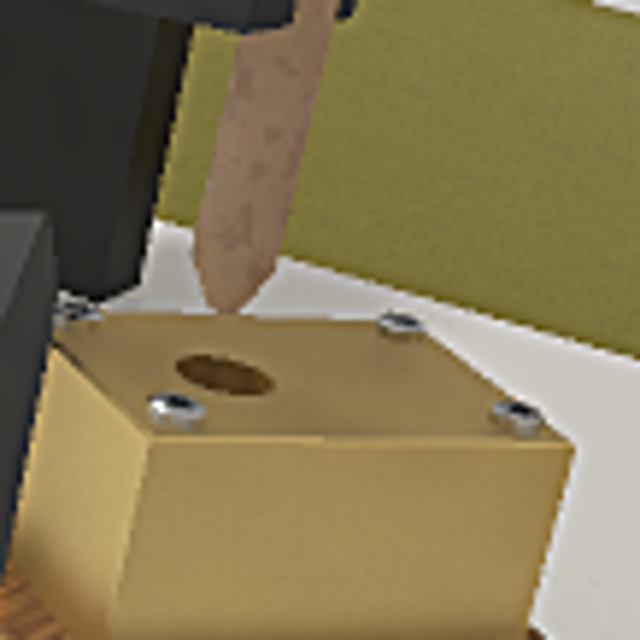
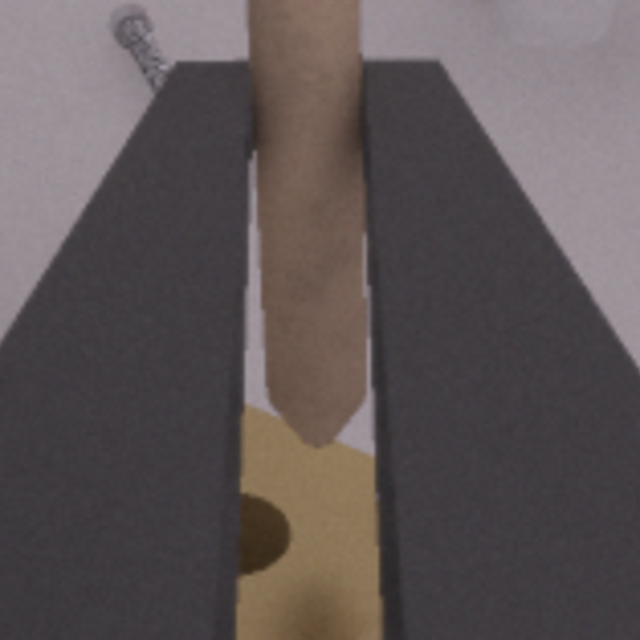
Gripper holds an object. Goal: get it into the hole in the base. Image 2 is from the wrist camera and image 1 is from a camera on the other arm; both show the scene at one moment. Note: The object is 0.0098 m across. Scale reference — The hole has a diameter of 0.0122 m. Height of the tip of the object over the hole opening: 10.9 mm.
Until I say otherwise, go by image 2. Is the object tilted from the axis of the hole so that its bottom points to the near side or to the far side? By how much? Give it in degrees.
1° to the far side
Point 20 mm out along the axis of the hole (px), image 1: [260, 217]
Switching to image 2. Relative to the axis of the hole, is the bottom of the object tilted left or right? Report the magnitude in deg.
1° right
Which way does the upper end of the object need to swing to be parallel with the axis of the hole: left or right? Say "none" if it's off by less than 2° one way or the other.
none
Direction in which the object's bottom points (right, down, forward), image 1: [-0.21, 0.94, 0.28]
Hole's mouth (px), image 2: [231, 533]
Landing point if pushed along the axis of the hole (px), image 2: [318, 517]
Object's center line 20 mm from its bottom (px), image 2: [312, 274]
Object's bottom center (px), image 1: [222, 310]
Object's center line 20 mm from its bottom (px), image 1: [260, 144]
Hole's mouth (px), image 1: [224, 375]
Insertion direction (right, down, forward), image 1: [-0.20, 0.93, 0.31]
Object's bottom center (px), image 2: [318, 436]
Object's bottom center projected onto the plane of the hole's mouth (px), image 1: [202, 397]
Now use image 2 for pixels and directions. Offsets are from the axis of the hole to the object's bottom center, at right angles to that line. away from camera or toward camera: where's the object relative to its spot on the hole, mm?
away from camera, 2.3 mm
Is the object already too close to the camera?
No
